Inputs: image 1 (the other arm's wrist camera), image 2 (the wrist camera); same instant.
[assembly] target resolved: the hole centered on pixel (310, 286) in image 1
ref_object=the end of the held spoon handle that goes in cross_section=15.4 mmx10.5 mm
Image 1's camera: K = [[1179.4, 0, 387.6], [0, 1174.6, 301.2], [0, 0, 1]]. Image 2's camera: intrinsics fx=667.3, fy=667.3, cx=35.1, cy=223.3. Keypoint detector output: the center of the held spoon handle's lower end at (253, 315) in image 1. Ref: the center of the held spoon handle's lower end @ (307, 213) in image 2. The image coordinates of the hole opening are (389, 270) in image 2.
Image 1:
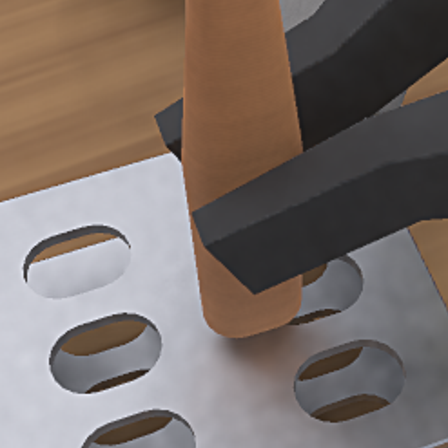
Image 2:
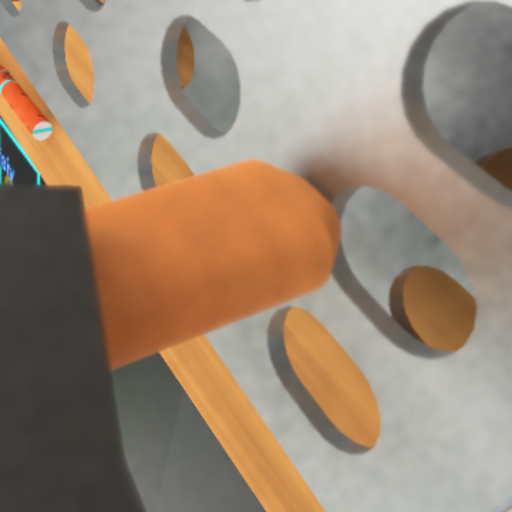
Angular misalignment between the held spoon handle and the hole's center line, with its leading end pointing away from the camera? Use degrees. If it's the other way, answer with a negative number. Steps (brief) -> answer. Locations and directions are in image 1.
If it were straight, the held spoon handle would be seen about 31° from end-on
It's seen about 29° from end-on
Its back end leans 31 - 29 = 2° nearer to the camera, so its leading end points further from the camera
=> 2
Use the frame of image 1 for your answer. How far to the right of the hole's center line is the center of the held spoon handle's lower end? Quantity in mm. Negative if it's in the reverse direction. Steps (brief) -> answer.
Leading end at (253, 315), hole at (310, 286)
Gap along the axis ≈ 0.4 mm
Pushed straight in, it lands at (253, 317)
Its miss has a component of 60.1 px to the left
Scale that way ≈ 6.35 px/mm
Offset = 60.1 / 6.35 = 9.5 mm
=> -9.5
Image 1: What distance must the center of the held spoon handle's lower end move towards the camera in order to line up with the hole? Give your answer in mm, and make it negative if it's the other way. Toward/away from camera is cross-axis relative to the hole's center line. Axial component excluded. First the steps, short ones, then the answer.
Image 1: leading end at (253, 315), hole at (310, 286)
Image 2: leading end at (307, 213), hole at (389, 270)
Let g be the gap along the axis, d the offset away from image 1's camera, and s the offset to the right in image 1
s ≈ -9.5 mm
In image 1 it looks -3.9 mm out along the axis: 0.52 g + 0.85 d + 0.04 s = -3.9
In image 2 it looks 5.0 mm out along the axis: 0.72 g - 0.66 d - 0.19 s = 5.0
Solving: g = 0.4 mm, d = -4.4 mm
=> -4.4
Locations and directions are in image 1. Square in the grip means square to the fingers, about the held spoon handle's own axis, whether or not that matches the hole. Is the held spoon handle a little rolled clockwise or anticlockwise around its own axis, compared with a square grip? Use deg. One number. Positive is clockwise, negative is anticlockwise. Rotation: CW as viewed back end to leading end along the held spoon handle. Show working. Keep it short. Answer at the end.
Across its leading end, its midline runs from (224, 324) to (281, 307)
Square in the fingers, that would run from (224, 324) to (281, 307)
So it's rolled about 0°
=> 0
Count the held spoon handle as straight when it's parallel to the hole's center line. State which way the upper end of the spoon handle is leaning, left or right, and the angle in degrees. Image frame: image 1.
Right, 3 degrees
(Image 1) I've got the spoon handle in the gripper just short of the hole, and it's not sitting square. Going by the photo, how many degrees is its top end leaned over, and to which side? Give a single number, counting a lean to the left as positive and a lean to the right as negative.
-3°
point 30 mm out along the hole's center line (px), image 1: (300, 173)
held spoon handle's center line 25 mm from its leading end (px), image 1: (247, 229)
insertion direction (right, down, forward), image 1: [-0.01, 0.51, 0.86]
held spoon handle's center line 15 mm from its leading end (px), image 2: (184, 256)
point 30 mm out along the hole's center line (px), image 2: (93, 363)
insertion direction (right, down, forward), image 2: [0.93, -0.22, 0.31]
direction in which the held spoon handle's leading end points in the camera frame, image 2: [0.91, -0.28, 0.31]
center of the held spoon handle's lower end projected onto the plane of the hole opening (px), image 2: (310, 213)
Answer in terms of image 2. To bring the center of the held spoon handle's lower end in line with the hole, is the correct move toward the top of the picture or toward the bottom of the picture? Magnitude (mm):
7.4 mm down
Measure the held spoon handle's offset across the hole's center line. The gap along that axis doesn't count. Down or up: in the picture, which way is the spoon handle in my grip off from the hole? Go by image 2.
up
